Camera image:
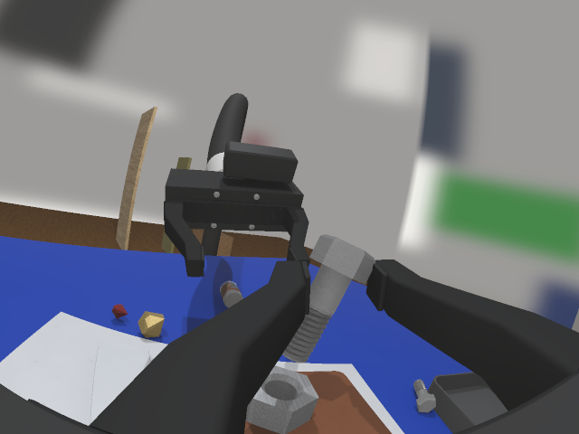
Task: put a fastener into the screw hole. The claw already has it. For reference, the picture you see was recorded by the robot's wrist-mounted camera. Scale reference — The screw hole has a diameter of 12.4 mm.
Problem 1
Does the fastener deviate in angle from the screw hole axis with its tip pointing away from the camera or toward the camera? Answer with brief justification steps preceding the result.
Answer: If it were straight, the fastener would be seen about 59° from end-on
It's seen about 70° from end-on
Its tail end leans 70 - 59 = 11° away from the camera, so its tip points toward the camera
=> toward
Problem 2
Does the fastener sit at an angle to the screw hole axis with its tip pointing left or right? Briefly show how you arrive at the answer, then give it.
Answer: Tip at [291, 354]
30 mm back along its center line: [331, 281]
If it were straight, that would be at [313, 277]
The difference has a component of 19.9 px right
At about 2.99 px/mm, that's 19.9 / 2.99 = 6.7 mm
Its tail end leans asin(6.7 / 30) = 13° that way, so its tip points left
=> left
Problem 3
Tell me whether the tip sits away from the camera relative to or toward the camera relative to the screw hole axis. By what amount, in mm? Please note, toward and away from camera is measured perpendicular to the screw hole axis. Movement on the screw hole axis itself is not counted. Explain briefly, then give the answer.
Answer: Tip at [291, 354], screw hole at [282, 386]
Gap along the axis ≈ 14.5 mm
Pushed straight in, it lands at [283, 384]
Its miss has a component of 1.9 px away from the camera
Scale that way ≈ 1.54 px/mm
Offset = 1.9 / 1.54 = 1.2 mm
=> away, 1.2 mm
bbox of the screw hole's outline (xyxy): [265, 376, 298, 396]
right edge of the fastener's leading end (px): [306, 361]
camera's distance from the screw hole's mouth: 10.8 cm
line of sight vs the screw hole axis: 52 degrees
